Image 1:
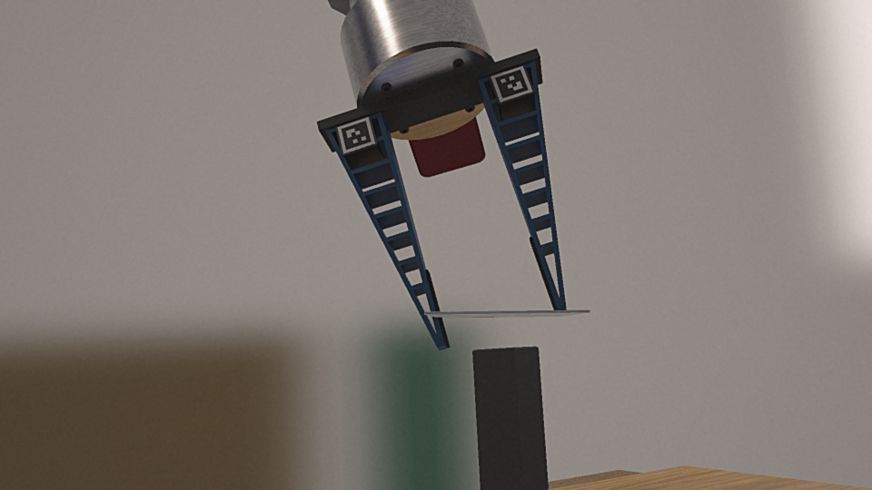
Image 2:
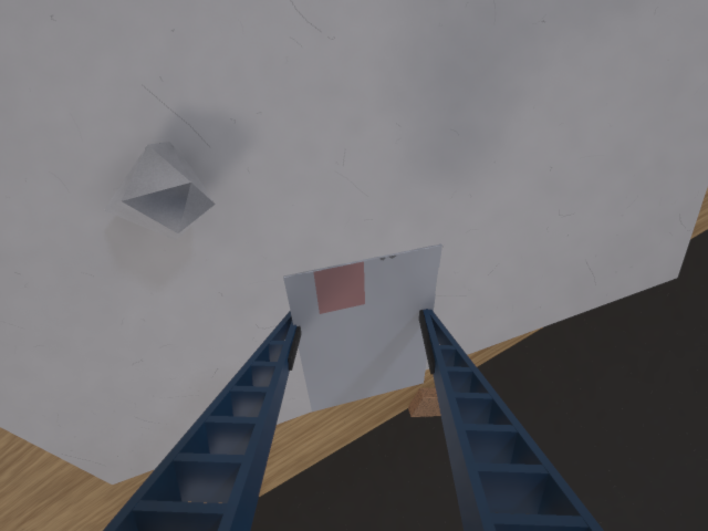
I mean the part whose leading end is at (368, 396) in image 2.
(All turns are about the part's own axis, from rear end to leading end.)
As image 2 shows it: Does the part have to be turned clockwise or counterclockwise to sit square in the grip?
Clockwise
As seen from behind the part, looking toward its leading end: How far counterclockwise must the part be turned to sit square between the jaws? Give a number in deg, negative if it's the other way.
-16.5
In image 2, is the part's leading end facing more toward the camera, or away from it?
Away
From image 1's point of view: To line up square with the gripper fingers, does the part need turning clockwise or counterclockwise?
Counterclockwise
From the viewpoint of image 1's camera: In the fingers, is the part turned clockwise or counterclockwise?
Clockwise
